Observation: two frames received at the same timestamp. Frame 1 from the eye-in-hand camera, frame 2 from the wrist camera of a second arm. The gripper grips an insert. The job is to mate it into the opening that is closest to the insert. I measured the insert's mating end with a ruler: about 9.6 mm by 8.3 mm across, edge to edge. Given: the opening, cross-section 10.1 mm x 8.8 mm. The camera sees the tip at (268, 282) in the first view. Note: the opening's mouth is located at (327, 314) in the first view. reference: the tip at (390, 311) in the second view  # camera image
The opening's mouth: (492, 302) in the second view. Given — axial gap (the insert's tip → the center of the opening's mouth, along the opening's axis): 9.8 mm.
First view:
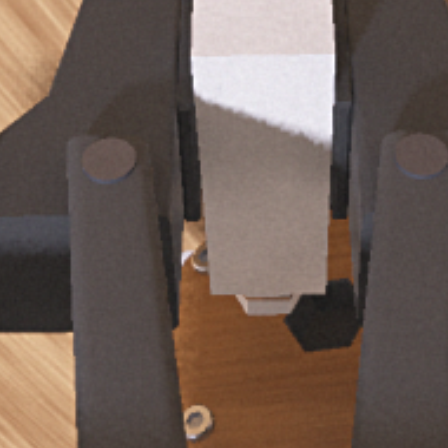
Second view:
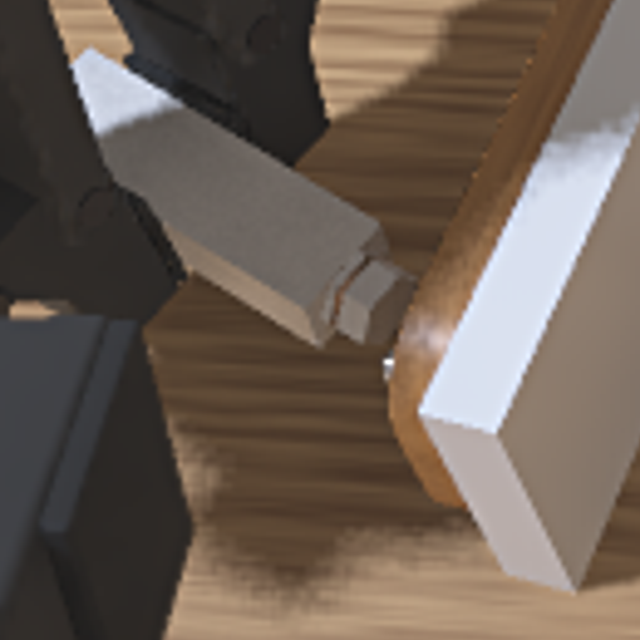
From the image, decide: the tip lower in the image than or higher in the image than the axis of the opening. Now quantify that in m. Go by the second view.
Lower, 0.004 m
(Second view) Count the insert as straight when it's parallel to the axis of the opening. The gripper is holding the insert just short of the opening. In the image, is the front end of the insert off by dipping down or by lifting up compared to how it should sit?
down
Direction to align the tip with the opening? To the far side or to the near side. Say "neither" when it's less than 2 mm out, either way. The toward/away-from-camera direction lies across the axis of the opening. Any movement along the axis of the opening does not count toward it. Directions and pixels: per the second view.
Far side
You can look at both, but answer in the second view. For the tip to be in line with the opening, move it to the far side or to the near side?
Far side
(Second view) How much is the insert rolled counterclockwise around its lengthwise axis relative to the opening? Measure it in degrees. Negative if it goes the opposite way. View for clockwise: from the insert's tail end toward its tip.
1
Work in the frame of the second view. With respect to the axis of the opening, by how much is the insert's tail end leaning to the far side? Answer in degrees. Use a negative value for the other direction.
1
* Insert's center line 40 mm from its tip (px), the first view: (263, 70)
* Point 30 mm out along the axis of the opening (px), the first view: (259, 155)
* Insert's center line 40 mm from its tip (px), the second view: (113, 140)
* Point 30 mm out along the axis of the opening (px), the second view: (248, 242)
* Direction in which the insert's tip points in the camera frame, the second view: [0.84, 0.46, -0.30]
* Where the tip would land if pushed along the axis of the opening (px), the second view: (472, 331)
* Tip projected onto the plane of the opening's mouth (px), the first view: (289, 329)
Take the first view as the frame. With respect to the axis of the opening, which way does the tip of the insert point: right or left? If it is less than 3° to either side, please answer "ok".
Left
